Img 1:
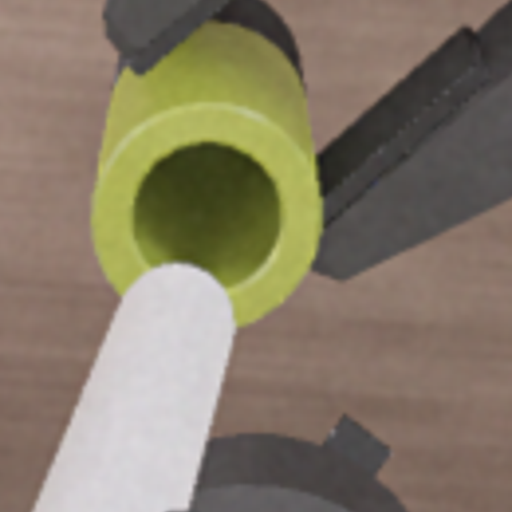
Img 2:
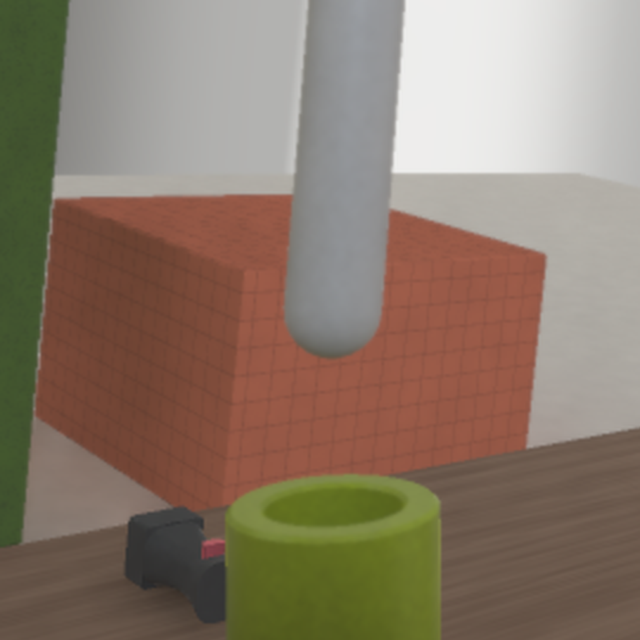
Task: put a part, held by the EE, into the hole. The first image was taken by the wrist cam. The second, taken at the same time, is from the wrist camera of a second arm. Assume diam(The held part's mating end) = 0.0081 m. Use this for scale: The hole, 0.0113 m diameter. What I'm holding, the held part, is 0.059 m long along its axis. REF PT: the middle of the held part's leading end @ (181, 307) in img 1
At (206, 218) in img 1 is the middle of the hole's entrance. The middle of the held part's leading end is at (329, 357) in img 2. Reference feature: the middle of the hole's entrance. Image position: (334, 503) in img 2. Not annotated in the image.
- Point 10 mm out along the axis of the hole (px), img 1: (206, 262)
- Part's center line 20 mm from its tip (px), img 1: (144, 417)
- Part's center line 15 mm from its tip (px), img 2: (343, 177)
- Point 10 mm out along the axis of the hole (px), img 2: (333, 381)
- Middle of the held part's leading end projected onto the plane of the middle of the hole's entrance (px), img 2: (329, 492)
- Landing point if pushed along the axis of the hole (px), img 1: (183, 255)
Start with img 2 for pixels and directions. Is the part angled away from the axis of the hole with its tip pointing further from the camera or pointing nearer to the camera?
Nearer
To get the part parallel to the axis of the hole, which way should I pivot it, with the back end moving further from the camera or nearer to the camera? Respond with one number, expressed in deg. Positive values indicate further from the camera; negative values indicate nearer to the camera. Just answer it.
-3
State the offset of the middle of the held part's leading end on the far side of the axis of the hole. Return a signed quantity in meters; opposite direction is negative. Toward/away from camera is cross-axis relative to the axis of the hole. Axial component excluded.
0.003
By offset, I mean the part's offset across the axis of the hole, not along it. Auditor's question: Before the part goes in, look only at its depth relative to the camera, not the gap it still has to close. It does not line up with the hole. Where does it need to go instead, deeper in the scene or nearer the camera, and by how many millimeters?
Nearer the camera, 3 mm
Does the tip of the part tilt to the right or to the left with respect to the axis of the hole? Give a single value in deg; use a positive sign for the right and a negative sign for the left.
-5
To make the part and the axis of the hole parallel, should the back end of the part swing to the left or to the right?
Left
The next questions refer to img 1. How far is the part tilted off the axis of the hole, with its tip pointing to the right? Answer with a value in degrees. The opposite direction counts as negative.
6
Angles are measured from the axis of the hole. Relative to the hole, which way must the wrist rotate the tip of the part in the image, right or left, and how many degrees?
Left, 6 degrees
